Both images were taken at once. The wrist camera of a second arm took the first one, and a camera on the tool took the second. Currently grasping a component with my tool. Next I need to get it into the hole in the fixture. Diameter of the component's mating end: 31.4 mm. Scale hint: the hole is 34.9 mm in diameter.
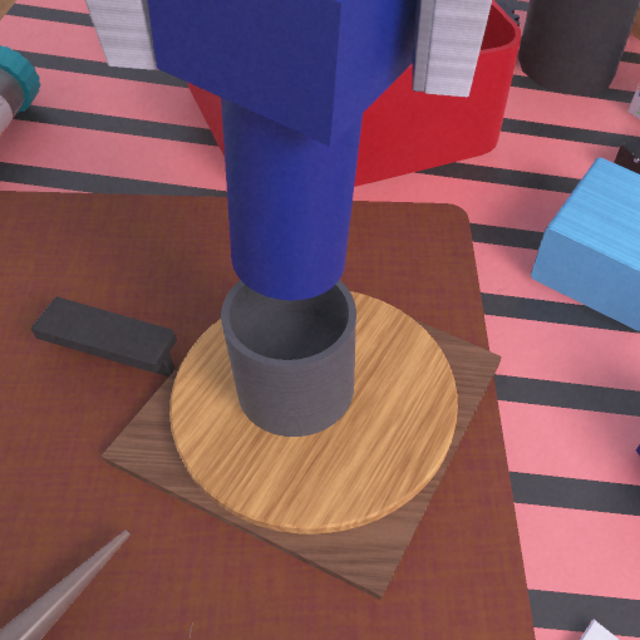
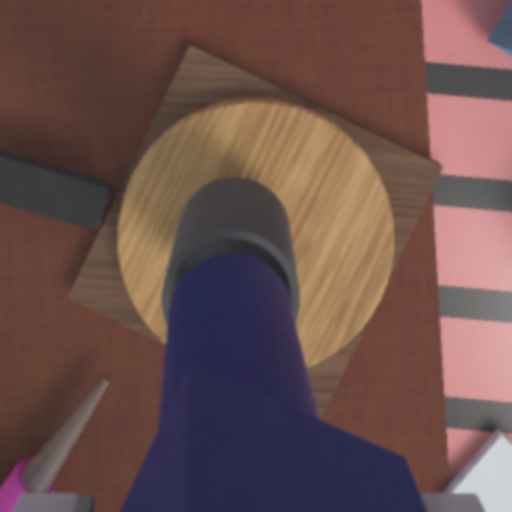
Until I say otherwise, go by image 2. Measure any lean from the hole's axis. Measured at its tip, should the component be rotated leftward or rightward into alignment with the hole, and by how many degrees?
Rightward, 4°
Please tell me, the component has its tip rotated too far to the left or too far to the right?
Too far to the left.
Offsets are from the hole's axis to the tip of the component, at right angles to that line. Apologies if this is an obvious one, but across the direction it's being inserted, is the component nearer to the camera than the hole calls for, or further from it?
nearer
